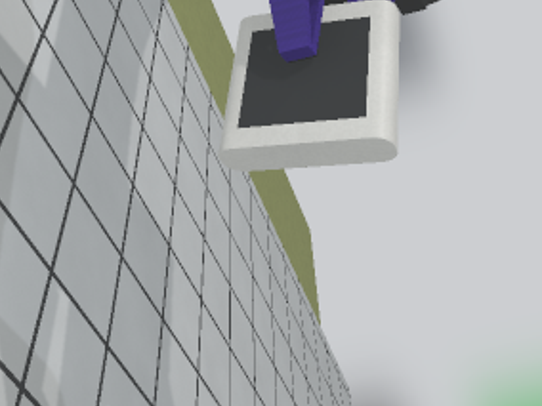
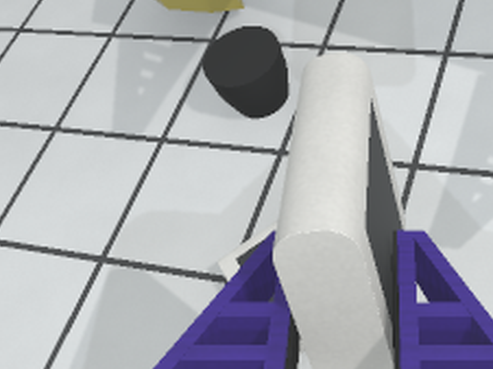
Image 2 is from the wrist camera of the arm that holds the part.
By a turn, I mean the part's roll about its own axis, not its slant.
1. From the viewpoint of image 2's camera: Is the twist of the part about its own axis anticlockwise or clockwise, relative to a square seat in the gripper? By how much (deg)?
anticlockwise, 11°
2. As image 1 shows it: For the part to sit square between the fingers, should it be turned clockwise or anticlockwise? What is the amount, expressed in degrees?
anticlockwise, 11°
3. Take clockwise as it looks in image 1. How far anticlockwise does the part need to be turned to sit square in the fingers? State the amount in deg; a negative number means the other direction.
+11
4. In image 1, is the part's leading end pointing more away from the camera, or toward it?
toward
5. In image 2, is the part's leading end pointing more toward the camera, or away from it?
away
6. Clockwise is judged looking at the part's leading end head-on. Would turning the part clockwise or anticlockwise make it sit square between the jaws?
anticlockwise
